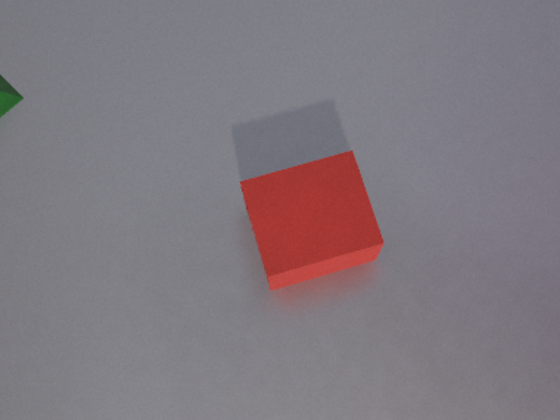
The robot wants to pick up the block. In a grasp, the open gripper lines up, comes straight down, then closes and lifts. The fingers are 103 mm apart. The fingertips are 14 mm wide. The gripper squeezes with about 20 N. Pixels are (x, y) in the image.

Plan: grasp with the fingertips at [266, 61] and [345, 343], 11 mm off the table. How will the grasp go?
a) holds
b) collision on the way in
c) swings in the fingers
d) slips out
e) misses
a
